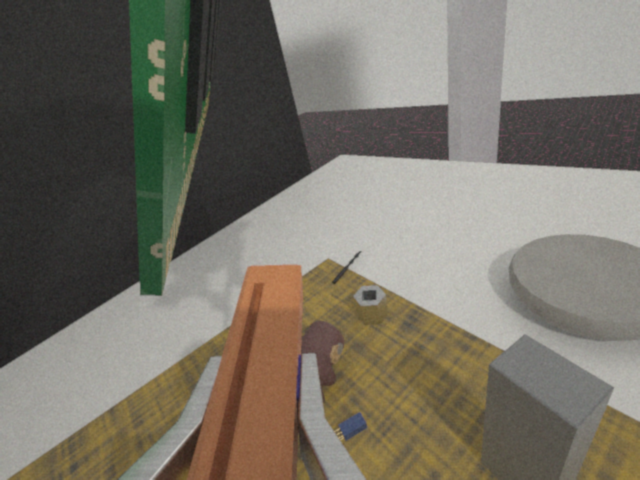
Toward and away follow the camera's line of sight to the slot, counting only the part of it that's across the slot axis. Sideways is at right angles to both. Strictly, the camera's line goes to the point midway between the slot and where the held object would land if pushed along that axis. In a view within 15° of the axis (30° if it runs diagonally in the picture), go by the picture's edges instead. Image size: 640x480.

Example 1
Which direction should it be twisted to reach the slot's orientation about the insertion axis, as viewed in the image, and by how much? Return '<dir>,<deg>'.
clockwise,11.9
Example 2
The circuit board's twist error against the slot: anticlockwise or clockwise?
The twist error is anticlockwise.
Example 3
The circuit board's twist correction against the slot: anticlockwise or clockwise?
The twist correction is clockwise.
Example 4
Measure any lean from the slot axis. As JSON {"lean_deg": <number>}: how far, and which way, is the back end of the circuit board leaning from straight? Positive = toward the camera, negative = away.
{"lean_deg": 6.6}
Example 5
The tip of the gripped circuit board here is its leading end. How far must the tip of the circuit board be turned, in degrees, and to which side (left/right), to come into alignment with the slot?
14.3 degrees, right
